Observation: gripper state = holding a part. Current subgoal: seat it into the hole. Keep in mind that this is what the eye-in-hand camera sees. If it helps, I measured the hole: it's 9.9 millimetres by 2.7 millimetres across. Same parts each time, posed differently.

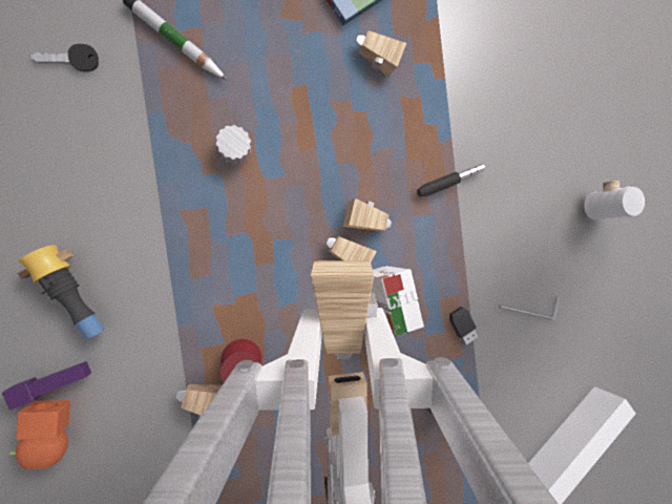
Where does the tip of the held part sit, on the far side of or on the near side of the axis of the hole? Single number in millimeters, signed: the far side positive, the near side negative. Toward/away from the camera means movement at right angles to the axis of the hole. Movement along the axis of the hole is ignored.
7

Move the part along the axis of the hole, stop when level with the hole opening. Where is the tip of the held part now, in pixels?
(343, 369)

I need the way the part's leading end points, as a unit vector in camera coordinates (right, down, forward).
[0.02, 0.97, 0.26]

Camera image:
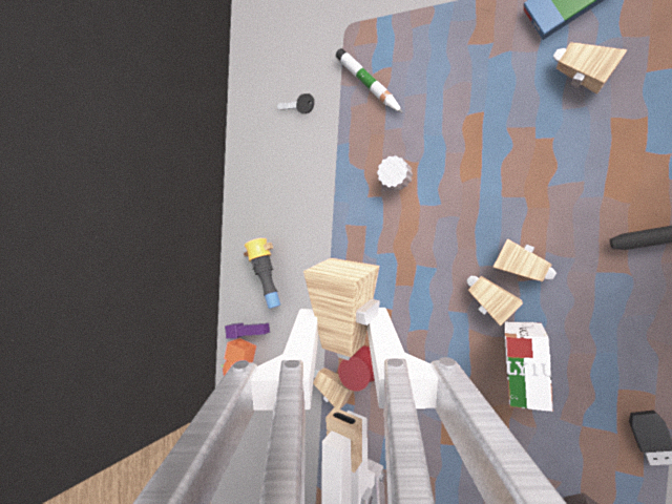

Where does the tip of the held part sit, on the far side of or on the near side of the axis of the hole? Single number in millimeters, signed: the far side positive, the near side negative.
0

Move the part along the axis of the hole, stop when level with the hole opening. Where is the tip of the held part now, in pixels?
(344, 417)

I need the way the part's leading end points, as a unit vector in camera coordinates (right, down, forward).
[0.02, 0.96, 0.28]

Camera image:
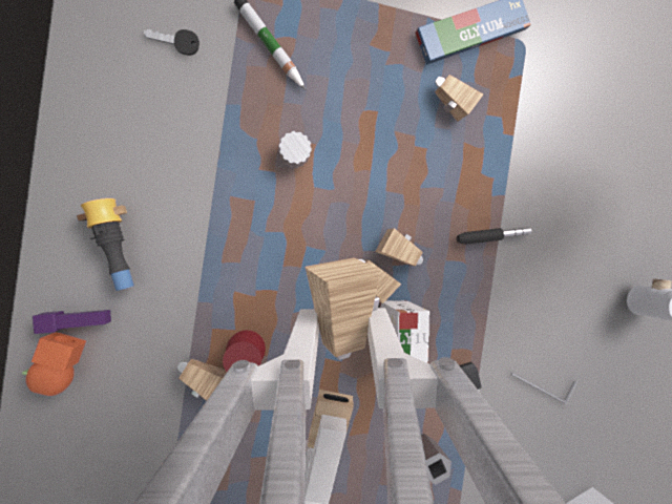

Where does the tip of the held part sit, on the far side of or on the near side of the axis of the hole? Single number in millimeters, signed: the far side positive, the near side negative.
5

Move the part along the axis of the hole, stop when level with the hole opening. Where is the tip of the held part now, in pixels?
(335, 389)

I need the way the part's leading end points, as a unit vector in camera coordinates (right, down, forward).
[0.02, 0.96, 0.28]

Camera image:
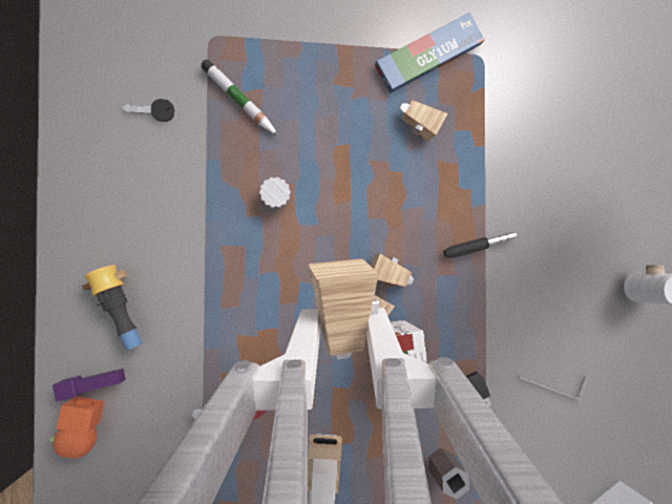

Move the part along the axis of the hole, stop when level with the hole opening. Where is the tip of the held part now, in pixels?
(336, 441)

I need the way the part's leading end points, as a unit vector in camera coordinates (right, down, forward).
[0.02, 0.96, 0.28]

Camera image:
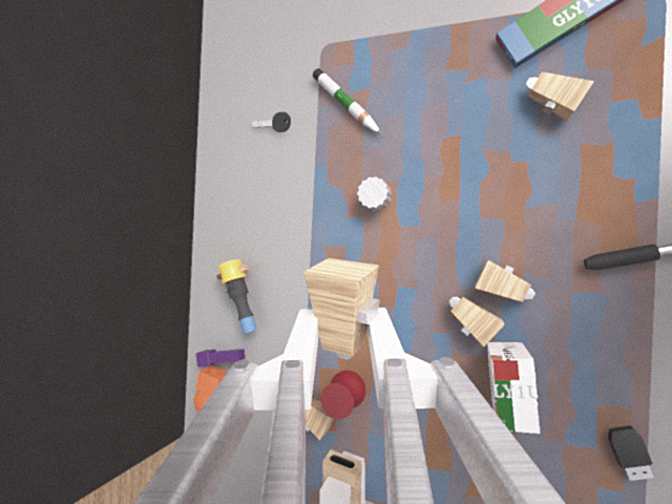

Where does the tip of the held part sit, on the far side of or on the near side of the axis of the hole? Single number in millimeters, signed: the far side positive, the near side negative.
13

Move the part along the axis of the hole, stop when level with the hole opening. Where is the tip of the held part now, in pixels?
(343, 438)

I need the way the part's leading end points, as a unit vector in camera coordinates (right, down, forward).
[0.02, 0.96, 0.28]

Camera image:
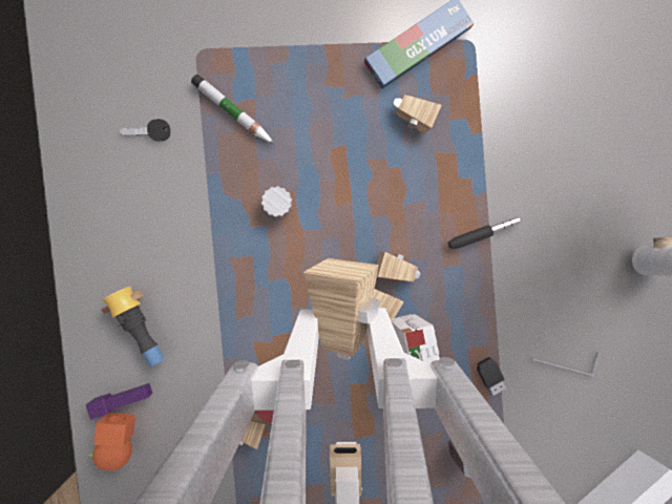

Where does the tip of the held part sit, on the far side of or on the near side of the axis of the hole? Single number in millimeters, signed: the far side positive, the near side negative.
-5

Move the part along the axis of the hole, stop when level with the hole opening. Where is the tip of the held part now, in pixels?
(345, 459)

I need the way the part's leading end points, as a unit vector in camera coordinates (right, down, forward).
[0.02, 0.96, 0.27]

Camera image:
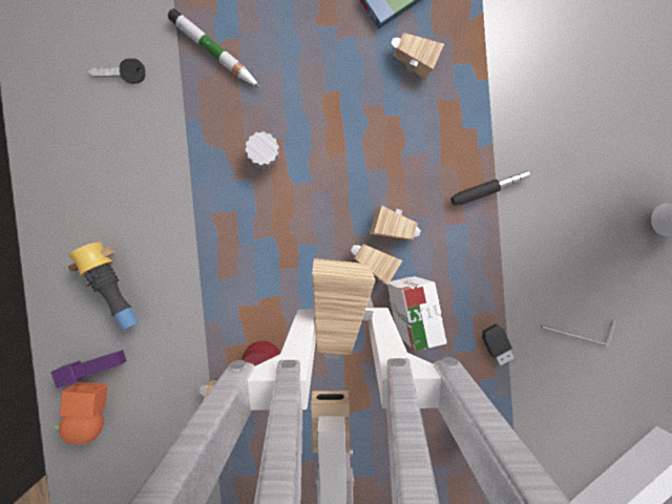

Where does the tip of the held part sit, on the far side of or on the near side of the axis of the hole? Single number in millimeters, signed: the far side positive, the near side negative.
13

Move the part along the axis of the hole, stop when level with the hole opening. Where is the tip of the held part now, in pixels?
(332, 376)

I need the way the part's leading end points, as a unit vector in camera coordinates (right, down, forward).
[-0.11, 0.96, 0.27]
